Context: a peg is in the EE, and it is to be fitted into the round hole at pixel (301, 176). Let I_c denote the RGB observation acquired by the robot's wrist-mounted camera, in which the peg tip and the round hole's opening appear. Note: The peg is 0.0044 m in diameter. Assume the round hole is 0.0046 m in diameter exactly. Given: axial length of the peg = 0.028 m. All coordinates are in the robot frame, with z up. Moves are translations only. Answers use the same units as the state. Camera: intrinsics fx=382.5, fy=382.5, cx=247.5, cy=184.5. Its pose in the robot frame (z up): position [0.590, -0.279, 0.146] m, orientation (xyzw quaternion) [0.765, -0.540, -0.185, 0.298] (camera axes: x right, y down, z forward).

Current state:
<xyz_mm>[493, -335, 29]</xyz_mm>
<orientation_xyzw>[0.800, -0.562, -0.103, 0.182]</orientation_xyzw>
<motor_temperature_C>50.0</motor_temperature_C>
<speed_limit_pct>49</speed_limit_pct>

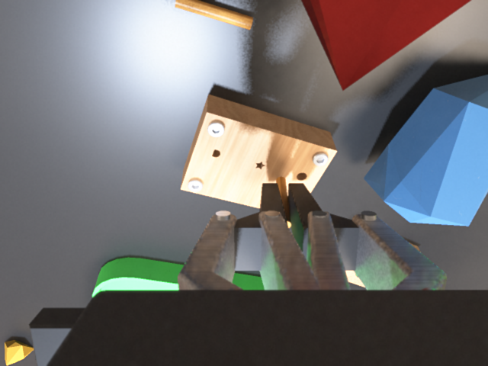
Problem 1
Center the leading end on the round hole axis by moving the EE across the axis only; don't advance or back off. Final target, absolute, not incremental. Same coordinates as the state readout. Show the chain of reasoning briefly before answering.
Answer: Now at [493, -335, 29]
Move by [3, -9, 0]
x: 493 + 3 = 496
y: -335 - 9 = -344
z: 29 + 0 = 29
Final answer: [496, -344, 29]
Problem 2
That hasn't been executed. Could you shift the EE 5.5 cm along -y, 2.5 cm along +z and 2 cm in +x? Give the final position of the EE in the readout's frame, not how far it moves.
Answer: [513, -390, 54]
